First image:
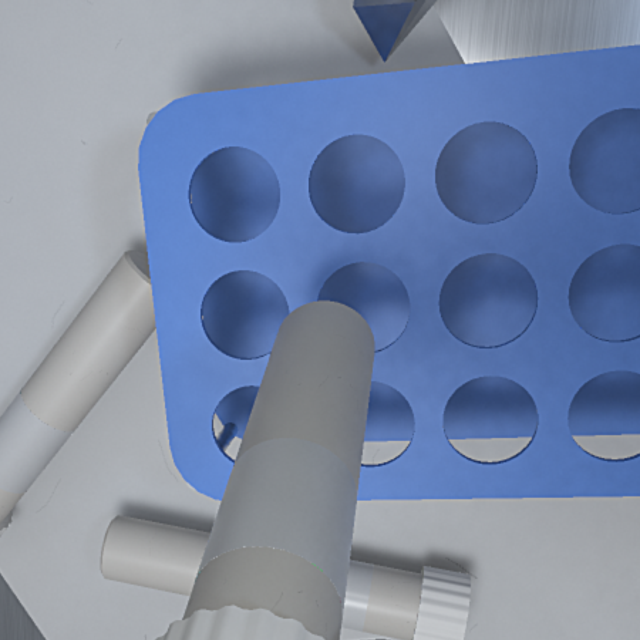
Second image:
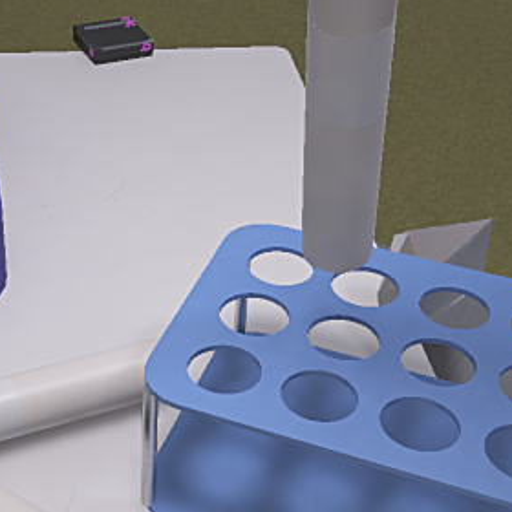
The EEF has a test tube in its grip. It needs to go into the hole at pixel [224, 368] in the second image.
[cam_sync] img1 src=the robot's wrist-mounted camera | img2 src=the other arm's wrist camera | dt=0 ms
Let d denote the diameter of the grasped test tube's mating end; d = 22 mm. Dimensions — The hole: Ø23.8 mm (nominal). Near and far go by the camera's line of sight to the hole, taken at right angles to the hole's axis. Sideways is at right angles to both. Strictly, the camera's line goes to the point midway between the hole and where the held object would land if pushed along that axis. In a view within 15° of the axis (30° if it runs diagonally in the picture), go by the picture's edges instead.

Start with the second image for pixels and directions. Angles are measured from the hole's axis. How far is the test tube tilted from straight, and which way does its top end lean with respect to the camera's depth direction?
13 degrees, top end toward the camera

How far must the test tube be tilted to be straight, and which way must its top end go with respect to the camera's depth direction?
13 degrees, top end away from the camera

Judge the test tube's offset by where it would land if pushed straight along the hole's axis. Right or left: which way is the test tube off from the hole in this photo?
It's off to the right.

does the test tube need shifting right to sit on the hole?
no

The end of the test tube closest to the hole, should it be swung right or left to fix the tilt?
It should be swung left.

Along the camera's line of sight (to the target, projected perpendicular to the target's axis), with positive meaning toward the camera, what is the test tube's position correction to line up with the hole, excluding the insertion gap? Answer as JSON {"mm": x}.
{"mm": 22.7}
